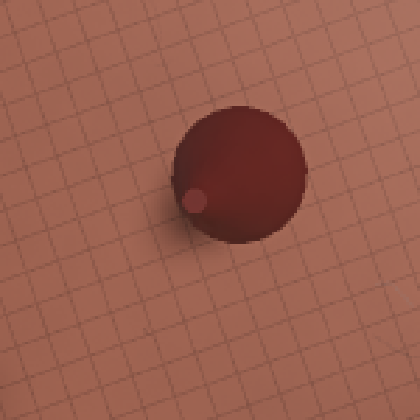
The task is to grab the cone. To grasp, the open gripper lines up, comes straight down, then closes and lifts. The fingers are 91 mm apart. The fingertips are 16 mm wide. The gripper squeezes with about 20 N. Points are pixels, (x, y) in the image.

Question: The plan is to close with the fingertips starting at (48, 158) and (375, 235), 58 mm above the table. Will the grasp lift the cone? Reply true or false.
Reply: true
